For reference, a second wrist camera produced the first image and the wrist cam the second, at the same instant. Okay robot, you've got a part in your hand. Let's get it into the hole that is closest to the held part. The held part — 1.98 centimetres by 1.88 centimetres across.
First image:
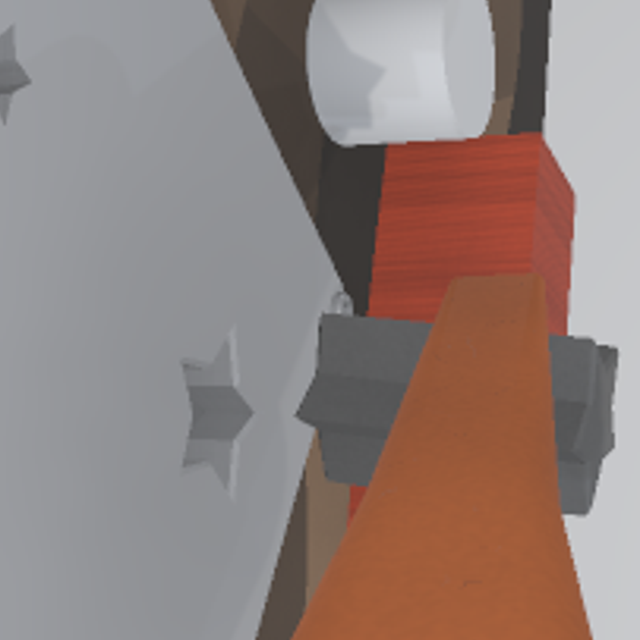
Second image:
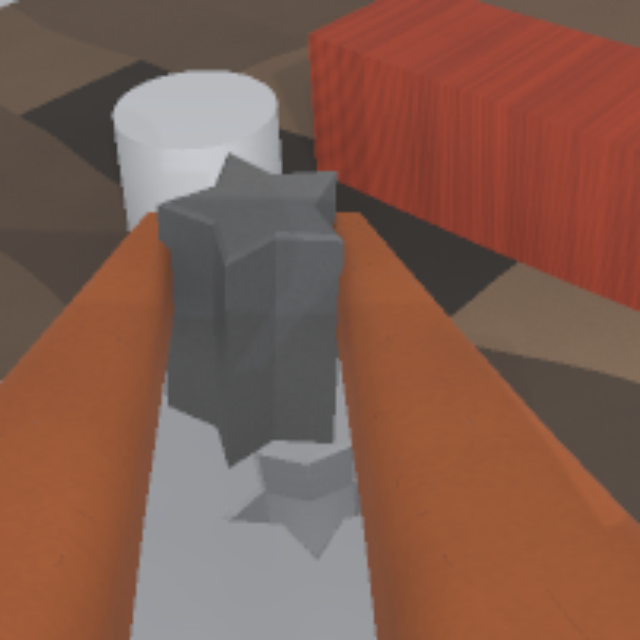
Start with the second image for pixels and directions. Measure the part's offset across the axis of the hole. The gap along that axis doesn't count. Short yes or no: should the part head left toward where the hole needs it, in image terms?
No
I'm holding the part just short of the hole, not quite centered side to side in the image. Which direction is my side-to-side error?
Leftward.
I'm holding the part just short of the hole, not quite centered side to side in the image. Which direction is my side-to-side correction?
Rightward.
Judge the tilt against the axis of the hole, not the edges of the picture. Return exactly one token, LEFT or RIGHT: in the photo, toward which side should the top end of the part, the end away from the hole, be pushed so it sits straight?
LEFT
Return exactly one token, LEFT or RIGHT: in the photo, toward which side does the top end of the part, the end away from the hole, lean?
RIGHT
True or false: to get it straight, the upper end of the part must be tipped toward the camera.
False
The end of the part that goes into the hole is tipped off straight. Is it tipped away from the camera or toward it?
away
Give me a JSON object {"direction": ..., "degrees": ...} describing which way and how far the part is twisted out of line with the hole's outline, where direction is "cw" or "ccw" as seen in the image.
{"direction": "cw", "degrees": 20.2}
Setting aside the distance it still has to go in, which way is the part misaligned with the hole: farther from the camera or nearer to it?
Nearer
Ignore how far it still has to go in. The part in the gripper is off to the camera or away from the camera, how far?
To the camera, 2.0 mm.
